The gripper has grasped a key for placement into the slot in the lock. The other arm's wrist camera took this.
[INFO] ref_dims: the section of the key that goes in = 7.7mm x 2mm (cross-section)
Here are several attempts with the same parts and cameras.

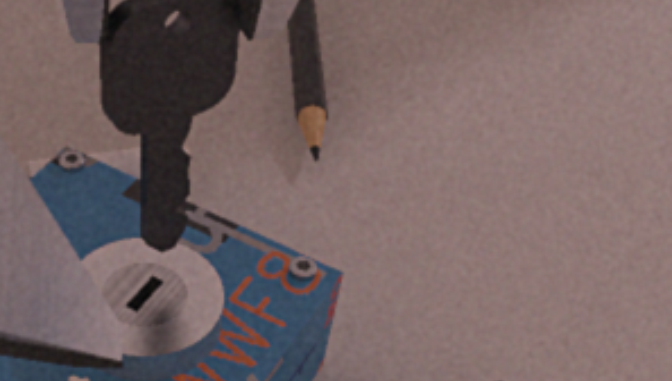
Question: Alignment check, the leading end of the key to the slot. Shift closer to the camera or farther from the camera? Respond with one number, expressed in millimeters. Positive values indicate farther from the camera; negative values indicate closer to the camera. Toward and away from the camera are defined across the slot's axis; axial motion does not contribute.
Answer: -3.3
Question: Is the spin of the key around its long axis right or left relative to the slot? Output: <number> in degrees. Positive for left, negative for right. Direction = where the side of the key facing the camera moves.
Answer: +27
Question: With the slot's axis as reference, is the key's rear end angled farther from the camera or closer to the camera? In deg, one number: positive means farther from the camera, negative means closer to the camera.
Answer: 0
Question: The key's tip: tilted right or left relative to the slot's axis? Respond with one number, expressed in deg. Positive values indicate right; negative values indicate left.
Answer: 0
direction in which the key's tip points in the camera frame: [-0.03, 0.65, 0.76]

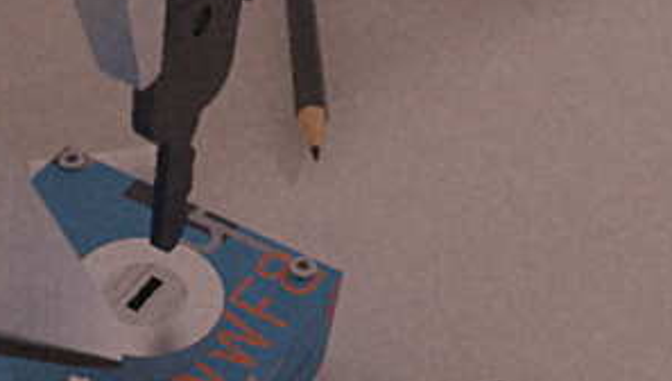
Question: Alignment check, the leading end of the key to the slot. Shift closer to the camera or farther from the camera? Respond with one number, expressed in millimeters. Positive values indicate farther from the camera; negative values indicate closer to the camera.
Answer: -0.5
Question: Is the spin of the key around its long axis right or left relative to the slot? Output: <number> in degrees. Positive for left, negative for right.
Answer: +2
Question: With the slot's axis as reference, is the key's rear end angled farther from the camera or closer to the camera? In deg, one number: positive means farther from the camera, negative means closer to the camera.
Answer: -2
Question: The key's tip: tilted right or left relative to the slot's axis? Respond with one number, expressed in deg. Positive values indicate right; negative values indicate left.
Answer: -3
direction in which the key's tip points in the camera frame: [-0.07, 0.62, 0.78]

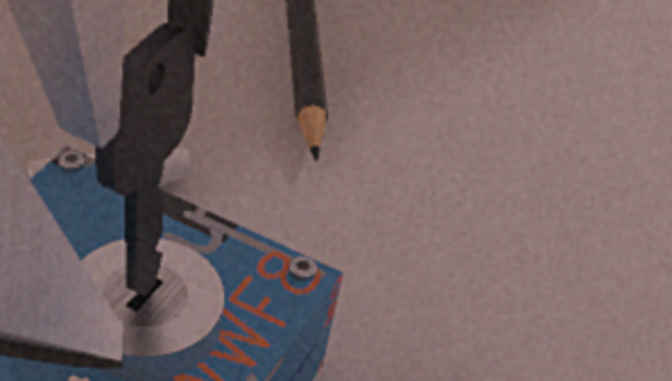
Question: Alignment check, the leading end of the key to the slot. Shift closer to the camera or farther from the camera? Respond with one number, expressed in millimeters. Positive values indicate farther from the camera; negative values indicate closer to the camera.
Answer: 0.0
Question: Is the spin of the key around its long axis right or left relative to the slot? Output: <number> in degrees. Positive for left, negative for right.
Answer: 0
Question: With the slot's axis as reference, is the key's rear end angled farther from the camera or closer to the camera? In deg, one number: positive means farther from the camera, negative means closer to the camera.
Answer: 0
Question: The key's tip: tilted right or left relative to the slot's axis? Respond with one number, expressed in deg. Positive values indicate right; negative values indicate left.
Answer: 0
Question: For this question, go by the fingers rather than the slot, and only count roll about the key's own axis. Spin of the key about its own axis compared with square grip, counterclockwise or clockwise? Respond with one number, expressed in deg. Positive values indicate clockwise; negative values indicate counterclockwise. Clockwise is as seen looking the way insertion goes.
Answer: 0
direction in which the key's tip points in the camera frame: [-0.03, 0.65, 0.76]

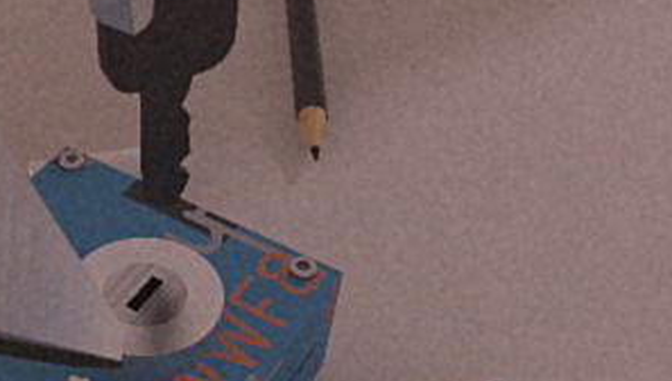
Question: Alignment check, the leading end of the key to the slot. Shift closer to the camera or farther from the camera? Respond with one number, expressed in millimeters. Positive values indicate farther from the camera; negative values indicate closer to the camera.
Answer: -9.9
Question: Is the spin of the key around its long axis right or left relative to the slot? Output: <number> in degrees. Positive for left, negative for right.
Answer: +31
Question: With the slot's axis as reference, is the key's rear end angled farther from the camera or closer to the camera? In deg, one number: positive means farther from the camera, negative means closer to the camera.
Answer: -4
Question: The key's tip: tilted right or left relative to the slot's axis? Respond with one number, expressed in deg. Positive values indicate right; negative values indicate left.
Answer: +1
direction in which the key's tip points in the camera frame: [-0.01, 0.59, 0.81]
